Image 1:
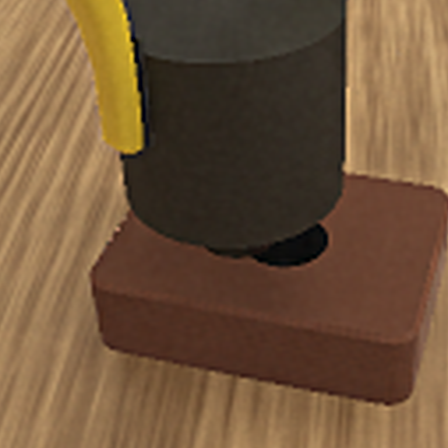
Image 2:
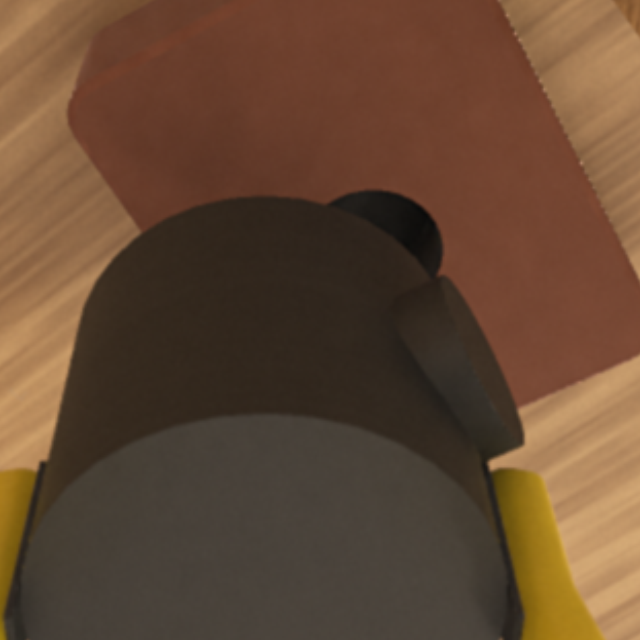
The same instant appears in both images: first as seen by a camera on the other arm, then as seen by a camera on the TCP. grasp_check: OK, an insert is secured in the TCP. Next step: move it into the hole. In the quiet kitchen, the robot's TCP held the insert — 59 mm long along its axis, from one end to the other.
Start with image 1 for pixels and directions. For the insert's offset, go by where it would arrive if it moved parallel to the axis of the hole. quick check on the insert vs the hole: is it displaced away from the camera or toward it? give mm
toward the camera, 10.9 mm
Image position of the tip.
(237, 233)
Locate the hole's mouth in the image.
(285, 238)
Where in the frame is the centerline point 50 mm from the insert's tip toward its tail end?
(226, 44)
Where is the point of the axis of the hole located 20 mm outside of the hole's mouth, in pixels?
(283, 173)
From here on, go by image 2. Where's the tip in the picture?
(264, 297)
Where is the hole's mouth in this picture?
(370, 254)
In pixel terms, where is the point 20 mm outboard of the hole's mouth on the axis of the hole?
(381, 328)
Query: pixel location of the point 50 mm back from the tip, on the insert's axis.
(264, 545)
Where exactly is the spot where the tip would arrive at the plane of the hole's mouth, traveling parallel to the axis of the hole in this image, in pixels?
(264, 257)
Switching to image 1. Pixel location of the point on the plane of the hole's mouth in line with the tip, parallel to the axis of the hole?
(239, 269)
